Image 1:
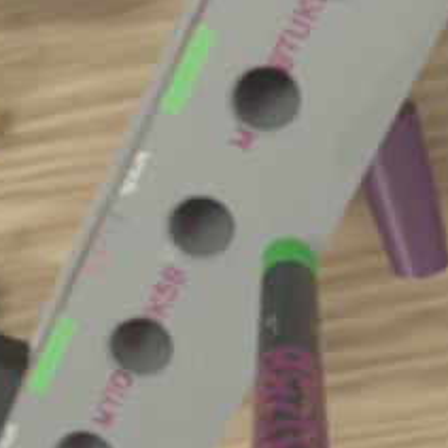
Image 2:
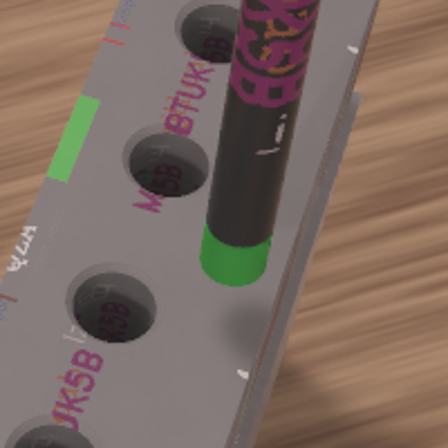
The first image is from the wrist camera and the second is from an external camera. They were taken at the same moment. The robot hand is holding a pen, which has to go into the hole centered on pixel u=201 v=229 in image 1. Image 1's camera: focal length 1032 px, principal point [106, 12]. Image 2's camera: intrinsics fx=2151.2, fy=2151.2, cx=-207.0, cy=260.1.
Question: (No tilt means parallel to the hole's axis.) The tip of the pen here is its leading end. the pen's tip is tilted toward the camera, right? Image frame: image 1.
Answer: no

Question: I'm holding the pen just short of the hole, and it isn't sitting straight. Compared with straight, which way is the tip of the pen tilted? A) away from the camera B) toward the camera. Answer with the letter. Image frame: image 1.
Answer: A

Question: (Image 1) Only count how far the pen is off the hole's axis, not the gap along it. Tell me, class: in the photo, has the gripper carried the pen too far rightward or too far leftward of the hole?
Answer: It has carried it too far rightward.

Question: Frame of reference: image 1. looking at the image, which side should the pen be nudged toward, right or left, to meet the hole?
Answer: left
